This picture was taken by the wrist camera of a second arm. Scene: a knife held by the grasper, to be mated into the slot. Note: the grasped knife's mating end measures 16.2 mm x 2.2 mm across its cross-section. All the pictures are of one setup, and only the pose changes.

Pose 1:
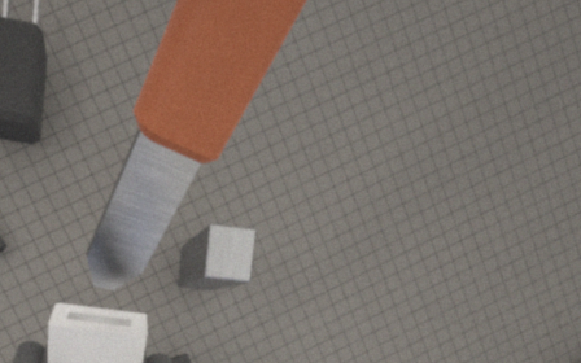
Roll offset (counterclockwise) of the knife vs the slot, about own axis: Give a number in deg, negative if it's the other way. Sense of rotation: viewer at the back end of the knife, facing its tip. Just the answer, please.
16

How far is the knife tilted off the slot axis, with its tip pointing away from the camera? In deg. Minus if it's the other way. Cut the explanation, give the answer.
8
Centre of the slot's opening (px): (99,319)

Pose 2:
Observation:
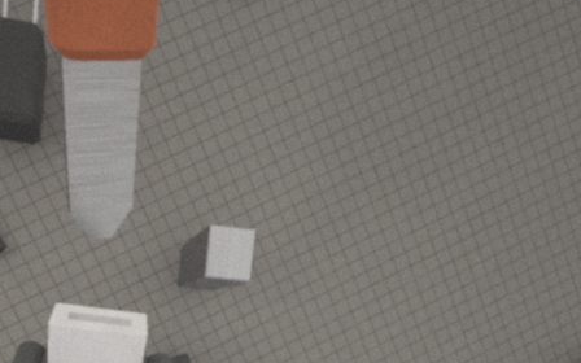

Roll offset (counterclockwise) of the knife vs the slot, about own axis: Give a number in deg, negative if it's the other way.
22

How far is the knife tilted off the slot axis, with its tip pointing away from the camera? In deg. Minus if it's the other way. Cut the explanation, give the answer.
13
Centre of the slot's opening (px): (99,319)

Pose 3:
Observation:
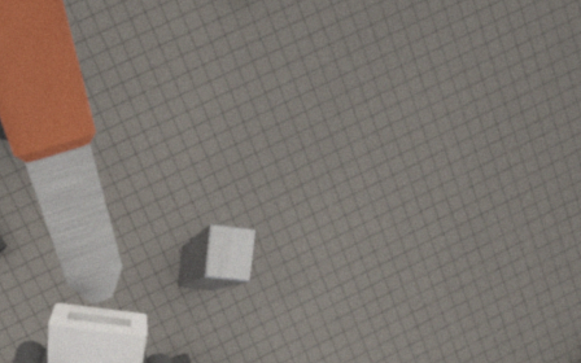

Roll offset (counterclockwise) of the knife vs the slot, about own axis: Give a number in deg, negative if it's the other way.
17

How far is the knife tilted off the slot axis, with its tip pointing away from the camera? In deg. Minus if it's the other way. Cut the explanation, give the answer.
0
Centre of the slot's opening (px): (99,319)

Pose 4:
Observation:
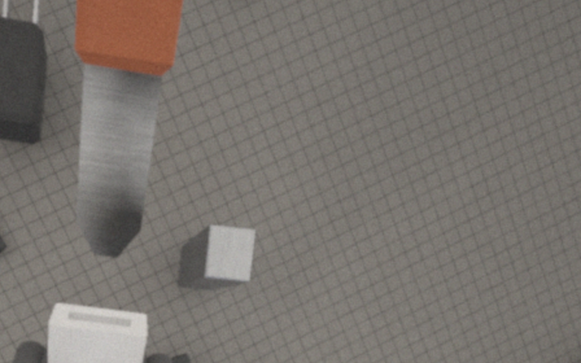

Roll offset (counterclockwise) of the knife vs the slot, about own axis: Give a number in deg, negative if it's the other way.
0

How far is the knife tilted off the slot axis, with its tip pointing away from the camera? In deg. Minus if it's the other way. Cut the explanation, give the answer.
0
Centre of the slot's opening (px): (99,319)

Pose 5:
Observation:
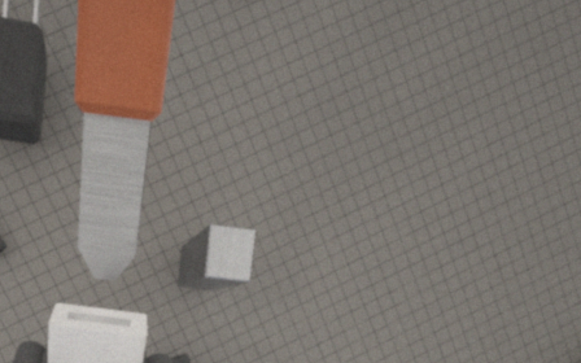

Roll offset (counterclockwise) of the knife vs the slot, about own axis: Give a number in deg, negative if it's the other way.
-10

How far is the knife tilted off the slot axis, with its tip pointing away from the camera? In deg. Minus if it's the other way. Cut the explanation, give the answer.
-5
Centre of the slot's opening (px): (99,319)

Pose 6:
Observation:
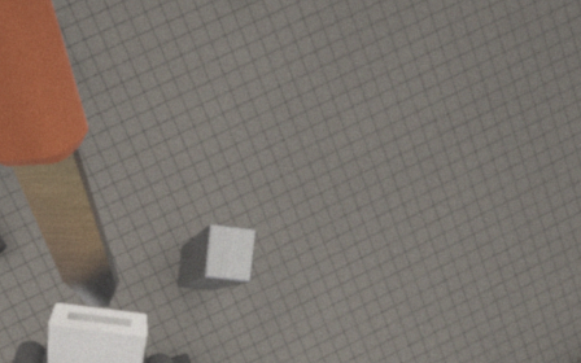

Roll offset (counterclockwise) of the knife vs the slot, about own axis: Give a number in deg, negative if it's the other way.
-24

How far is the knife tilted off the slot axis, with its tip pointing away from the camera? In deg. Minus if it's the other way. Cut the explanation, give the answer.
13
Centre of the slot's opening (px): (99,319)

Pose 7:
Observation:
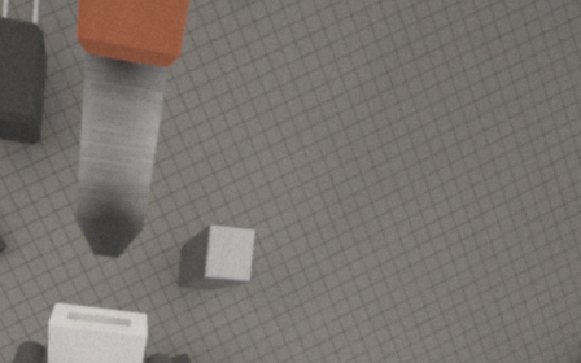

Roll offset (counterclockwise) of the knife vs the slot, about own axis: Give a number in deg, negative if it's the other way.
2

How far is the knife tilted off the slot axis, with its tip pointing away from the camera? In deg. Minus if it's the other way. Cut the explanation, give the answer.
0
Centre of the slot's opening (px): (99,319)

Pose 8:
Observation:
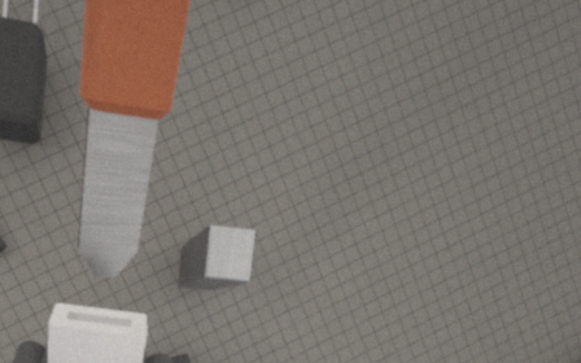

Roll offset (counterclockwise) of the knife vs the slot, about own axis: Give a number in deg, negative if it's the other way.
17

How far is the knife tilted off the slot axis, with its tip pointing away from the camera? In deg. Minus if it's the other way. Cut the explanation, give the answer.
1
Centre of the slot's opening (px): (99,319)
